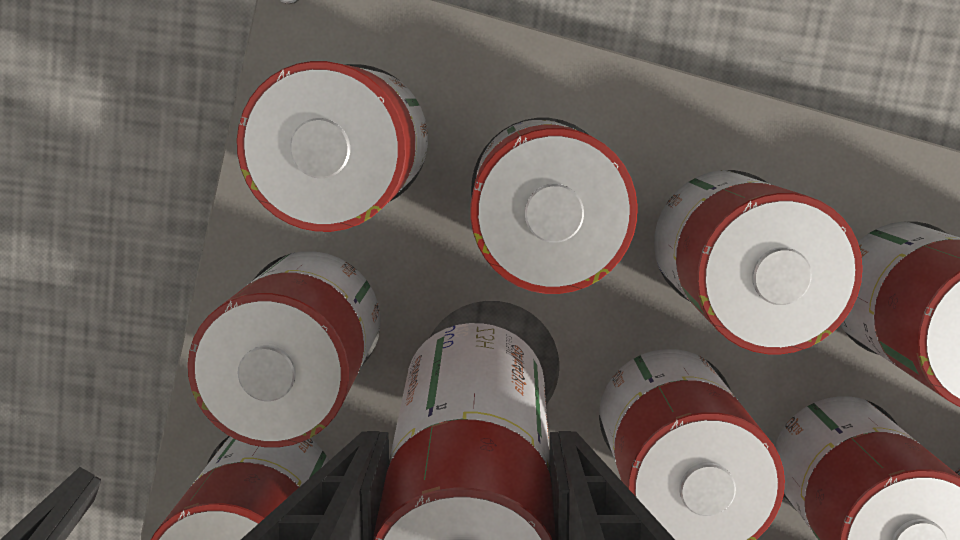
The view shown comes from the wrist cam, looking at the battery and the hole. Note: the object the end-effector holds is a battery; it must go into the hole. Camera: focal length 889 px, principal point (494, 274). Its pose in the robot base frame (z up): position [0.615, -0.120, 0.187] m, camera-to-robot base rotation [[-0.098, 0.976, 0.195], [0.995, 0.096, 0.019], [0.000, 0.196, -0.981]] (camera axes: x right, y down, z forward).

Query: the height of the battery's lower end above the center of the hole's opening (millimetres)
10 mm

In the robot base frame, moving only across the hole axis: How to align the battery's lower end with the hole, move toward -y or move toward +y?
+y

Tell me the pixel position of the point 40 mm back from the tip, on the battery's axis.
(466, 520)

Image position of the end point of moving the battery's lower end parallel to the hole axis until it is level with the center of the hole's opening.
(476, 367)

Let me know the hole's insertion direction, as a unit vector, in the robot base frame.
[0.00, 0.00, -1.00]

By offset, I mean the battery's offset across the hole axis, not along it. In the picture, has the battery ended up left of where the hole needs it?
Yes

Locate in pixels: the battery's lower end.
(475, 383)

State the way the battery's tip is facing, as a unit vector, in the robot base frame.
[-0.21, -0.01, -0.98]

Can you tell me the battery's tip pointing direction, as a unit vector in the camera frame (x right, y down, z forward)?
[0.01, -0.39, 0.92]

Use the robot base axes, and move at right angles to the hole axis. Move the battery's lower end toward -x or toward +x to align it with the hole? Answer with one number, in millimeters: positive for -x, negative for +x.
0

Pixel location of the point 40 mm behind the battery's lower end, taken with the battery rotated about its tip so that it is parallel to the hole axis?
(469, 470)

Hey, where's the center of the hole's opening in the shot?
(491, 367)

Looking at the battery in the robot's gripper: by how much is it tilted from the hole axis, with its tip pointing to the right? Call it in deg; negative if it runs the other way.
+0.3

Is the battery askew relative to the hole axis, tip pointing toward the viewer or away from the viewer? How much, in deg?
toward, 11.9 degrees
